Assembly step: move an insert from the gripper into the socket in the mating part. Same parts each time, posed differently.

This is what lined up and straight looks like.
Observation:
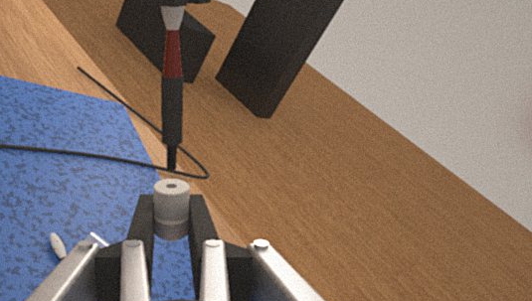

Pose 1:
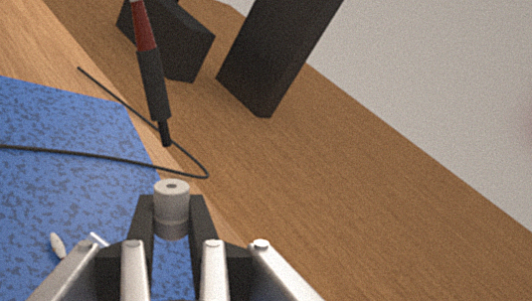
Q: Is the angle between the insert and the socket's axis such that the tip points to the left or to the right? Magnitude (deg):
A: right, 11°
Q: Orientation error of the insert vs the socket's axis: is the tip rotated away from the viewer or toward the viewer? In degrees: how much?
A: 0°
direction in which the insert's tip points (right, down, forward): [0.20, 0.85, 0.49]

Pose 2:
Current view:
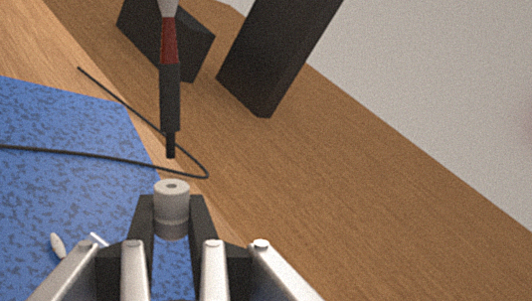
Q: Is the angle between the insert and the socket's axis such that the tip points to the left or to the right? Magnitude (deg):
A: right, 1°
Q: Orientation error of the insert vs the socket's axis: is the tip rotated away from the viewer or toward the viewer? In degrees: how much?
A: toward, 5°
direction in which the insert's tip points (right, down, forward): [0.02, 0.90, 0.43]

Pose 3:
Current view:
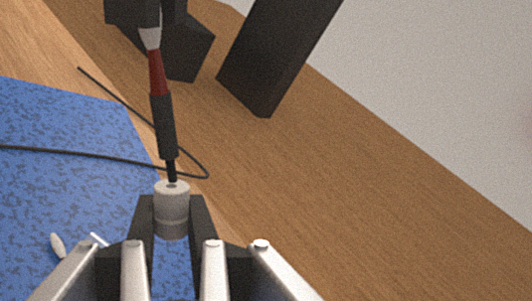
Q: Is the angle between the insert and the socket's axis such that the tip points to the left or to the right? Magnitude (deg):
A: right, 8°
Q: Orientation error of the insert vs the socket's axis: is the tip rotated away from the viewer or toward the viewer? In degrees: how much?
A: away, 3°
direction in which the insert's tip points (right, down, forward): [0.14, 0.83, 0.54]

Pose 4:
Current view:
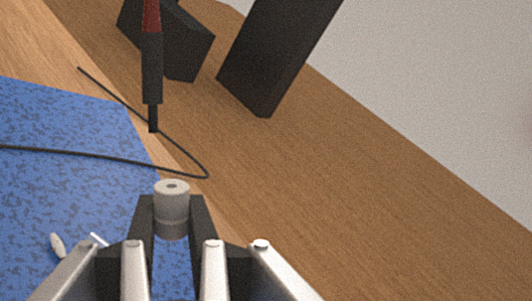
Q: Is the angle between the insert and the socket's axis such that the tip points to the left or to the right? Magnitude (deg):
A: 0°
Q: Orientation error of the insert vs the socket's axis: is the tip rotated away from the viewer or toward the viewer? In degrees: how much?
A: toward, 8°
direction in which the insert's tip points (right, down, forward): [0.00, 0.92, 0.38]
